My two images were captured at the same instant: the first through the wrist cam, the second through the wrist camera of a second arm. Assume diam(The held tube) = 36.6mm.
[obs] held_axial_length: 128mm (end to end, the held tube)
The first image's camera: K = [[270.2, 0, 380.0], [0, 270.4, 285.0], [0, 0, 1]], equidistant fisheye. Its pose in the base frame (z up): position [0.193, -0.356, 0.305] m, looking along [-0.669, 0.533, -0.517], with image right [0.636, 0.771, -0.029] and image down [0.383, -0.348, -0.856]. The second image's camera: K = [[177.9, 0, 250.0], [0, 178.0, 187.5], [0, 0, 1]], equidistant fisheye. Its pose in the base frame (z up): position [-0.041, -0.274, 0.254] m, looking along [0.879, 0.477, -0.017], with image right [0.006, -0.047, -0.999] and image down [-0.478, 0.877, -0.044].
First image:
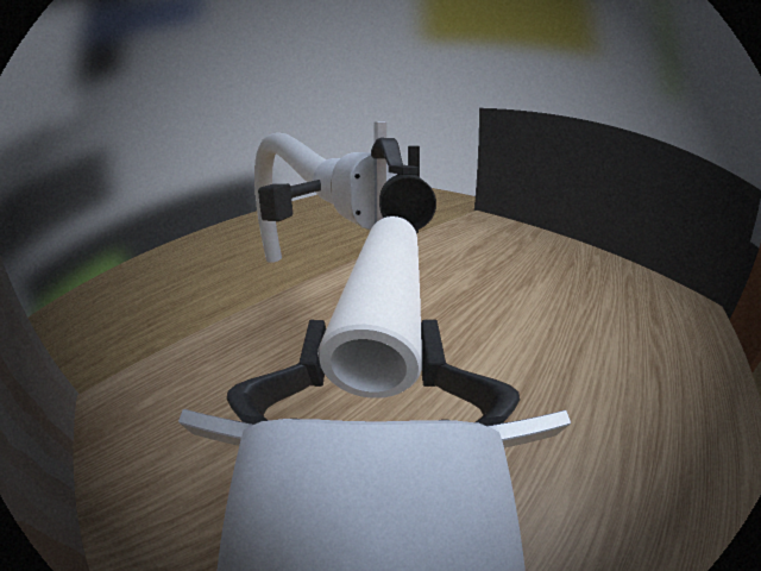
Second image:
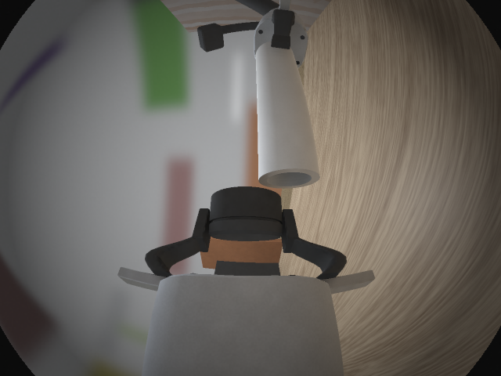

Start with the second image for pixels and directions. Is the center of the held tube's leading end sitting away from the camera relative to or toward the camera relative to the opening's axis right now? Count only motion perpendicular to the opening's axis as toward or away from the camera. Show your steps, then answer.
The second image: tip at [289, 180], opening at [246, 199]
The first image: tip at [392, 240], opening at [408, 204]
Let g be the gap along the axis, d the offset away from the second image's camera, and s the offset to the right in the second image
s ≈ 26.6 mm
In the second image it looks 11.6 mm out along the axis: 0.95 g - 0.32 d + 0.04 s = 11.6
In the first image it looks -21.9 mm across the axis (right is positive): 0.84 d - 0.54 s = -21.9
Solving: g = 8.1 mm, d = -9.0 mm
So: Toward
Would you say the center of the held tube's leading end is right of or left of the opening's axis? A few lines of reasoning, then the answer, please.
Tip at [289, 180], opening at [246, 199]
Gap along the axis ≈ 8.2 mm
Pushed straight in, it lands at [290, 193]
Its miss has a component of 44.8 px right
Scale that way ≈ 1.68 px/mm
Offset = 44.8 / 1.68 = 26.7 mm
So: Right
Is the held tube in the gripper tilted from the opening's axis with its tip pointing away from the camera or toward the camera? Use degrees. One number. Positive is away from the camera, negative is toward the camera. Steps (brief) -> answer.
Tip at [289, 180]
50 mm back along its center line: [283, 113]
If it were straight, that would be at [282, 118]
The difference has a component of 5.4 px toward the camera
At about 0.97 px/mm, that's 5.4 / 0.97 = 5.6 mm
Its rear end leans asin(5.6 / 50) = 6° that way, so its tip points away from the camera
So: 6
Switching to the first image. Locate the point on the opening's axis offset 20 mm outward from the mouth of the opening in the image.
[411, 211]
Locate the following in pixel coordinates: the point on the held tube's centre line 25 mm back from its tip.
[390, 252]
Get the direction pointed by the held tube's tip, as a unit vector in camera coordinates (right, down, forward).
[0.11, -0.49, 0.87]
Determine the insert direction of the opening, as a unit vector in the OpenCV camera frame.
[-0.01, -0.49, 0.87]
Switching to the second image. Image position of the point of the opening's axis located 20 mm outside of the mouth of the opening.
[246, 171]
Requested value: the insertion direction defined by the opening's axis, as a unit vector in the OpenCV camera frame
[0.00, 0.93, -0.38]
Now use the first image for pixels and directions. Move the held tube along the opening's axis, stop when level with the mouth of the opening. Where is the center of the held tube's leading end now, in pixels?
[392, 236]
